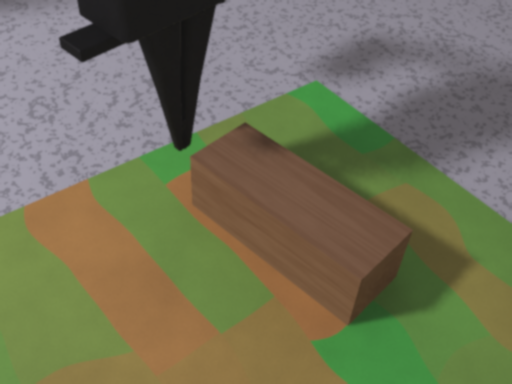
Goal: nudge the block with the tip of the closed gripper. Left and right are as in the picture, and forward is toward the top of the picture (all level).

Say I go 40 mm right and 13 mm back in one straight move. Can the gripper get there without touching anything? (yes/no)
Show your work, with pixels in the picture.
Path of the gripper's tip: (182, 146) to (250, 163)
Height above the table: 25 mm to 25 mm
After 20 mm, a finger hits the block at (215, 140).
Answer: no
